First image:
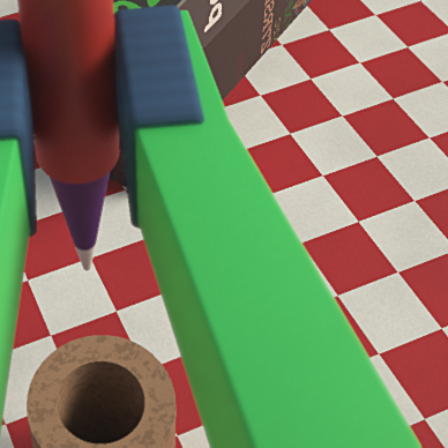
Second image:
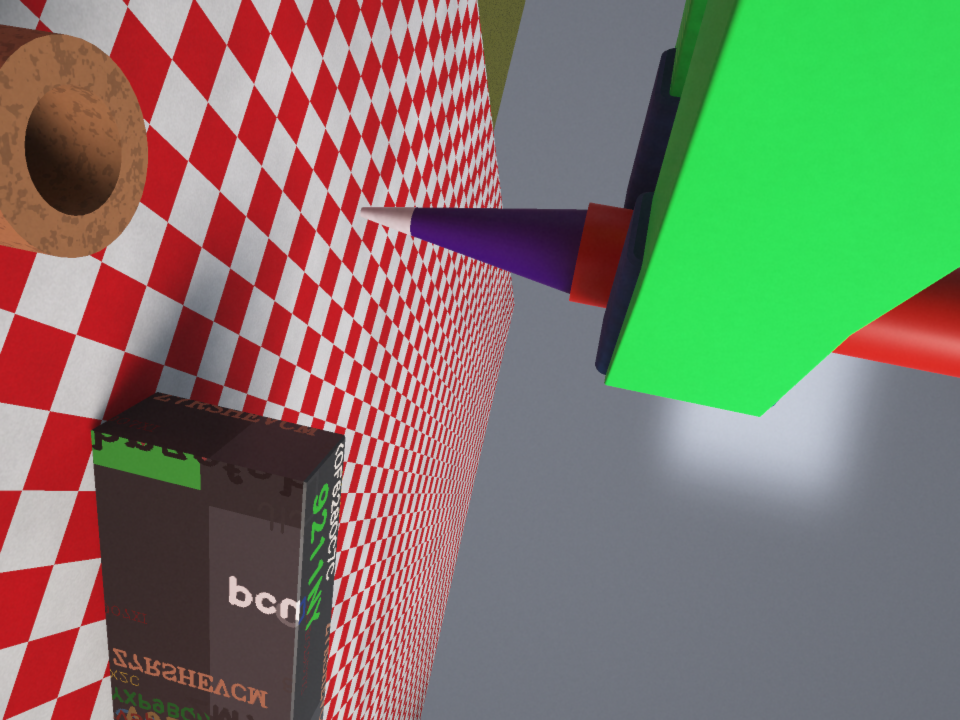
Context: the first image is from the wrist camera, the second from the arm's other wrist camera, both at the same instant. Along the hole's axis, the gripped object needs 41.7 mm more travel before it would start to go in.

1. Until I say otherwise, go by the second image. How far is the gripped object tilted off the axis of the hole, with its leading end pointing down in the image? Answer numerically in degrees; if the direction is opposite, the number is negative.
0
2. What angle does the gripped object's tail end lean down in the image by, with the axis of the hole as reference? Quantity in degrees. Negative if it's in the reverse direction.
0
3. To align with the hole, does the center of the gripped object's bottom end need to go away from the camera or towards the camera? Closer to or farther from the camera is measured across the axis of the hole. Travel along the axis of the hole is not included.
towards
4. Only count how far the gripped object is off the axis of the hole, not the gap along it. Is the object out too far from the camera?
Yes
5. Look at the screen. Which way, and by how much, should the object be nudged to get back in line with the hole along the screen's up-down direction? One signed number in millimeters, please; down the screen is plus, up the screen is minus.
-1.0 mm
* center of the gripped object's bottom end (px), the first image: [87, 267]
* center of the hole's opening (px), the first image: [100, 401]
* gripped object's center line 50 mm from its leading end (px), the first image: [69, 55]
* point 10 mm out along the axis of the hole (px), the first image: [98, 374]
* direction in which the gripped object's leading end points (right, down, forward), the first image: [0.07, 0.76, 0.65]
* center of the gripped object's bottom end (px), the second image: [361, 211]
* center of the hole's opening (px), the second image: [77, 152]
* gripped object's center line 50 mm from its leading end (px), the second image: [737, 281]
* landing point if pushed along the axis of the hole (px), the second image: [87, 161]
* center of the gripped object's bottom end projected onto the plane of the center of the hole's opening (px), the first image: [97, 391]
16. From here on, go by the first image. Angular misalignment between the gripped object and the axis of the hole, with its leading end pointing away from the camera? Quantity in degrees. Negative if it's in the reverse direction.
0
